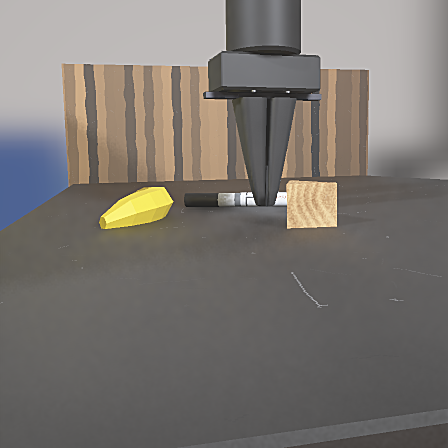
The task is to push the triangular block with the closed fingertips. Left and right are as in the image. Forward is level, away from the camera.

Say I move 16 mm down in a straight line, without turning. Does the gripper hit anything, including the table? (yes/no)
yes
